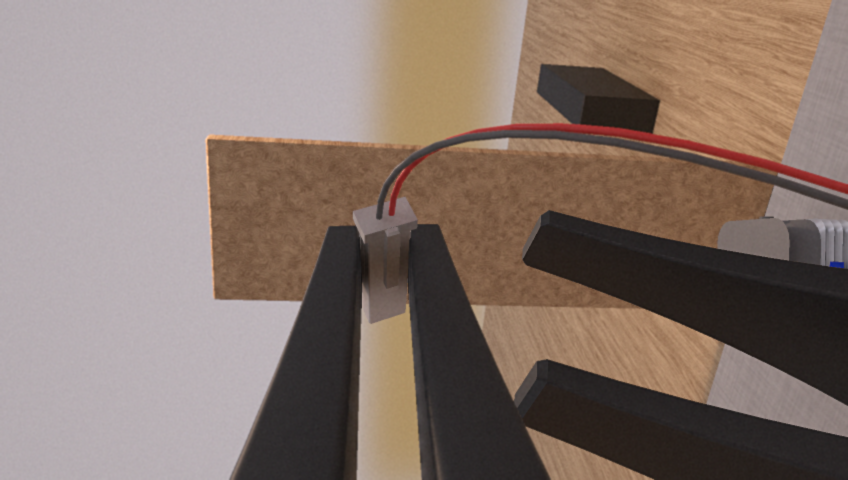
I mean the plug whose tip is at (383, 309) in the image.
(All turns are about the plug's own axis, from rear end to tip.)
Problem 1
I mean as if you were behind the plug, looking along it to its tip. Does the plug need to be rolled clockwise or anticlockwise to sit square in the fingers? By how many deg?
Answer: 19.9° clockwise
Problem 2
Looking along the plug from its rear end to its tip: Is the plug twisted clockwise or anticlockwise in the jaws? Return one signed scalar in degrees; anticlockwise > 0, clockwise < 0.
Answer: 19.9
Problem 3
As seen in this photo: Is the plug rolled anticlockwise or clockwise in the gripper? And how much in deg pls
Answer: 19.9° anticlockwise
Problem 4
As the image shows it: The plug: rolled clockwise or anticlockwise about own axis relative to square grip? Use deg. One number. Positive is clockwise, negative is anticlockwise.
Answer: -19.9
